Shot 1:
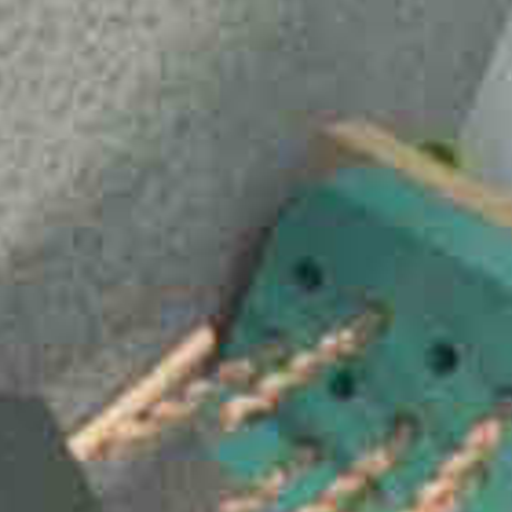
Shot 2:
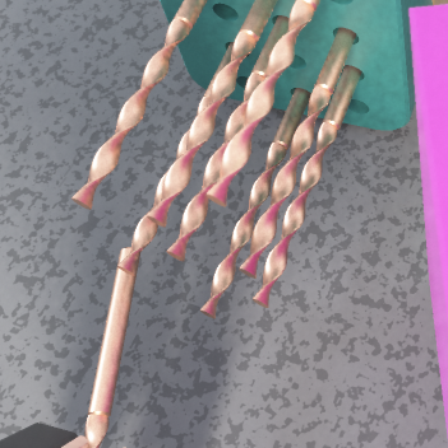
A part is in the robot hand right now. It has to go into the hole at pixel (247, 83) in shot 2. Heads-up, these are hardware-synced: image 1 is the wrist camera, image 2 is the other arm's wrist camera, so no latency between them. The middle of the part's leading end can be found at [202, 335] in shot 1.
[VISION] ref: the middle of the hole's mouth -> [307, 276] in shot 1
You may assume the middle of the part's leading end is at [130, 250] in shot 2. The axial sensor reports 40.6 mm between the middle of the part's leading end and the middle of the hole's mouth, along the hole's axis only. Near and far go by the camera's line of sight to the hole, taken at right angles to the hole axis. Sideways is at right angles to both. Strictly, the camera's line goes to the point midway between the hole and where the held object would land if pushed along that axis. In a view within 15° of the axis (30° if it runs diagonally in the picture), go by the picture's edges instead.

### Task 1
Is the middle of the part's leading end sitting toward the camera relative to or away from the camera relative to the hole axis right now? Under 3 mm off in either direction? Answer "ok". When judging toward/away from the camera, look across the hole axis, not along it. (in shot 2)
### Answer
ok

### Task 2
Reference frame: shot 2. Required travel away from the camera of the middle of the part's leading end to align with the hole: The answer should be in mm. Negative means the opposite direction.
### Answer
1

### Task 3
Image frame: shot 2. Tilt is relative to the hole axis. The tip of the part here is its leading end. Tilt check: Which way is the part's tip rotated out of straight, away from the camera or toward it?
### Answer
The tip is rotated 8° away from the camera.

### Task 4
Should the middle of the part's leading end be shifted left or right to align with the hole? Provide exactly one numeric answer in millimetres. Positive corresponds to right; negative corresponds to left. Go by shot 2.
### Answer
6

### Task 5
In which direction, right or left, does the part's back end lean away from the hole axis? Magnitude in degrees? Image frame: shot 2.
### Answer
15 deg right

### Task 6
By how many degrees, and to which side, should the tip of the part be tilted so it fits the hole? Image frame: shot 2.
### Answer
15° to the right
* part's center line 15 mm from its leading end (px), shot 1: [122, 404]
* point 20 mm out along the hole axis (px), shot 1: [244, 311]
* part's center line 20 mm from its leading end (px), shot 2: [108, 364]
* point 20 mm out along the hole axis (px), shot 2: [208, 166]
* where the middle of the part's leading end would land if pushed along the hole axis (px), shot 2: [222, 69]
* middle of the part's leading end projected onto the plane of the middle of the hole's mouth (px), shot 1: [339, 258]

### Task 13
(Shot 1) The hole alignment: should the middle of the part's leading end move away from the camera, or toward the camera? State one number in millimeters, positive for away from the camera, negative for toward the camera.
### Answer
6

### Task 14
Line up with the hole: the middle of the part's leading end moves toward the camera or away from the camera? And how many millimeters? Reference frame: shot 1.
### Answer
6 mm away
